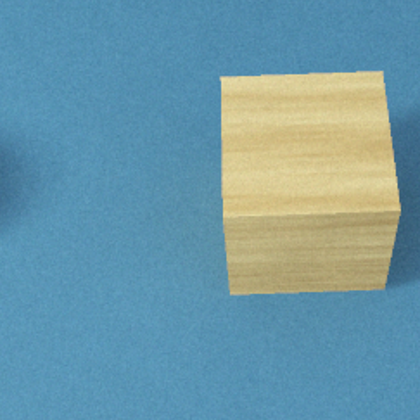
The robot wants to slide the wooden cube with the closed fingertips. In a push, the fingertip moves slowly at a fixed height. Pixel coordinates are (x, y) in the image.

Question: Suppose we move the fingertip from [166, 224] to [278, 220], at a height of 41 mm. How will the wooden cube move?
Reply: It slides, and turns counterclockwise by about 35° (seen from above).

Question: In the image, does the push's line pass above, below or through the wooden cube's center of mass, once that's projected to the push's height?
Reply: Below it

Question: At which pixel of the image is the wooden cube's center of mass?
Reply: [304, 185]

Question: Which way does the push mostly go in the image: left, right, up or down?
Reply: right
